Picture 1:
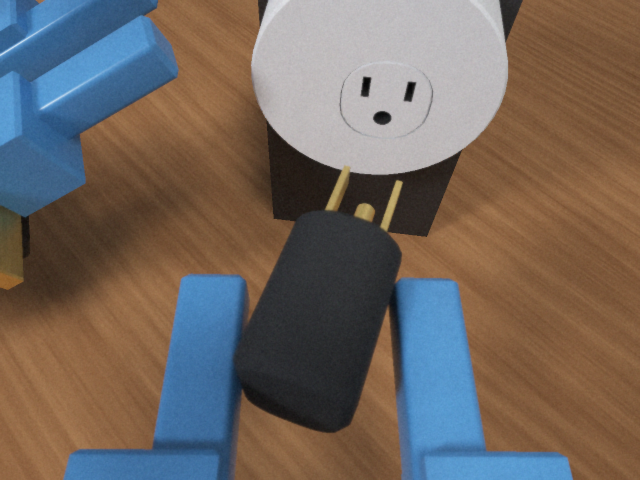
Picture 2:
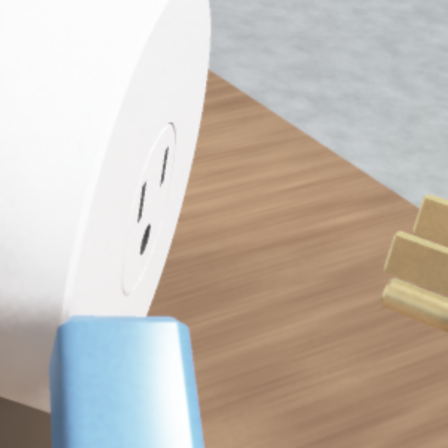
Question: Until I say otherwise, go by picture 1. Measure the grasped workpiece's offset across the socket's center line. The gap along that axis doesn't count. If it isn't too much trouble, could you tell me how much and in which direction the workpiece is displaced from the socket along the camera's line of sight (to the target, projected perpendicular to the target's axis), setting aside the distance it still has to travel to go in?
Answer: 4.4 mm toward the camera
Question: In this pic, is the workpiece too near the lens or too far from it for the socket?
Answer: Too near
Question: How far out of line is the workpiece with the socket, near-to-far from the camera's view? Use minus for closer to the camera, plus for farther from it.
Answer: -4.4 mm
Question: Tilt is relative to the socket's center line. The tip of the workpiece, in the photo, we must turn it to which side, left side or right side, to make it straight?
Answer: left
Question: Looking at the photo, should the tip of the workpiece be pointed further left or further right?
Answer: It should be pointed further left.
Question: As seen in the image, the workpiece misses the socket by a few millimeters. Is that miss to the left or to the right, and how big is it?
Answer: To the left, 2.5 mm
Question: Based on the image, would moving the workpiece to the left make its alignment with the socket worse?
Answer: Yes
